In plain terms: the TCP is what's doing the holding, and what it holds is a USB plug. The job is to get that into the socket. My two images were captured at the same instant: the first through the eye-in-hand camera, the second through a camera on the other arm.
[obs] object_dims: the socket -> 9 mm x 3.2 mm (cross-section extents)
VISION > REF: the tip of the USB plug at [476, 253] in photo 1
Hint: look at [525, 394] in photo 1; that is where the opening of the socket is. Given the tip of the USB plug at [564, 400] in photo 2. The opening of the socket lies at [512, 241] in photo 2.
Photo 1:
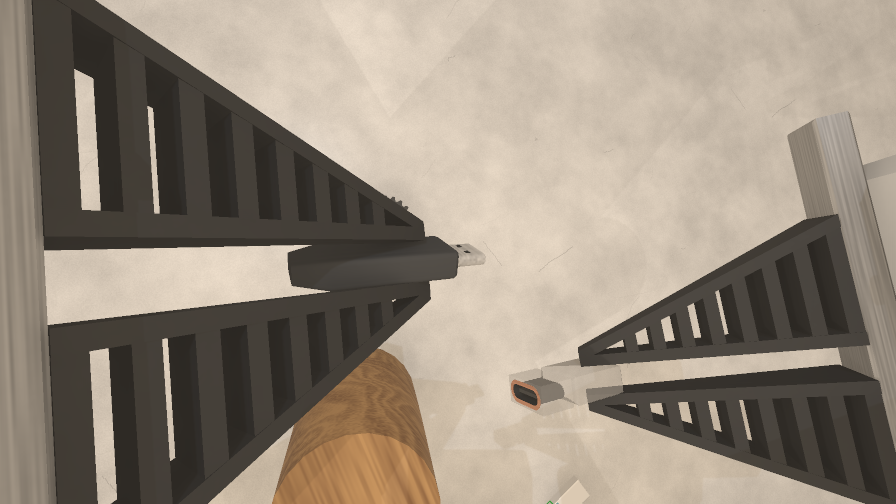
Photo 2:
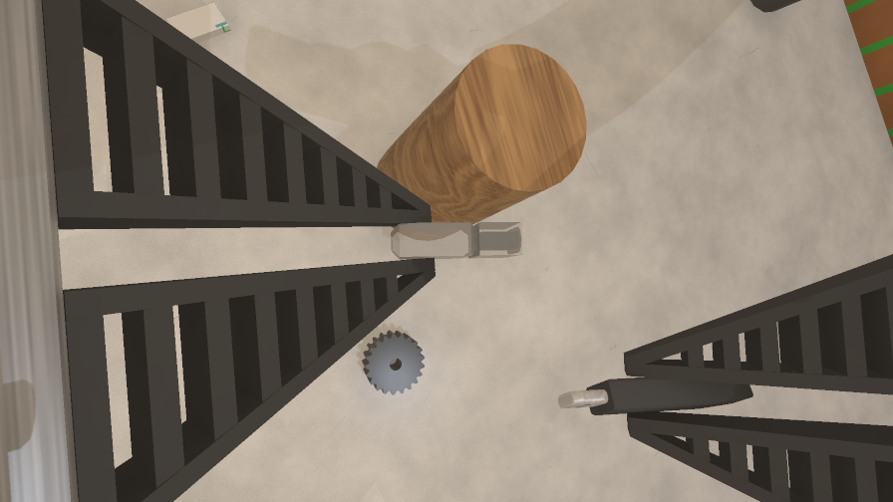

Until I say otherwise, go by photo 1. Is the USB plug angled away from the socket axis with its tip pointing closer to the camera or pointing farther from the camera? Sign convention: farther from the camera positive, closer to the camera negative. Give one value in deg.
+1

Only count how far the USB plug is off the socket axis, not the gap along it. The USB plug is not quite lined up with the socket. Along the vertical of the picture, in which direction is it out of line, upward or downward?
Upward

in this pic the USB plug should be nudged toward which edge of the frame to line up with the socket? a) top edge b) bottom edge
b

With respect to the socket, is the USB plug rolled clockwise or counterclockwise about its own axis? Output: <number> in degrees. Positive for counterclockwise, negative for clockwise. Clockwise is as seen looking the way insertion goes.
-24

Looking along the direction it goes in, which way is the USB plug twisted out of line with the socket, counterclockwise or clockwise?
It's twisted 24° clockwise out of line.

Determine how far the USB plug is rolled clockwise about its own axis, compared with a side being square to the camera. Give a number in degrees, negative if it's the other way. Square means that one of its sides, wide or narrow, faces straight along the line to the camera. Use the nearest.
+22

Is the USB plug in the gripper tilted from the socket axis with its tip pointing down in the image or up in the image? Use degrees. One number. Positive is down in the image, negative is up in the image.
0

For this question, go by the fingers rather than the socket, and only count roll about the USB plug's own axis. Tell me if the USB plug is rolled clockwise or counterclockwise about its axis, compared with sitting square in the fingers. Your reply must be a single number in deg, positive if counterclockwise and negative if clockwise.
-24
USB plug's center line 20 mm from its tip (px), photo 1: [383, 261]
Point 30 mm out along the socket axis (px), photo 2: [652, 239]
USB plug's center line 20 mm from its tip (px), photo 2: [661, 394]
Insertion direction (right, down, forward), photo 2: [-0.99, 0.02, -0.12]
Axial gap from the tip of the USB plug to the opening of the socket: 9.0 mm
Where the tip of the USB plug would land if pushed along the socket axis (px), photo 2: [520, 403]
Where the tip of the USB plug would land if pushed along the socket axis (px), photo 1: [512, 250]
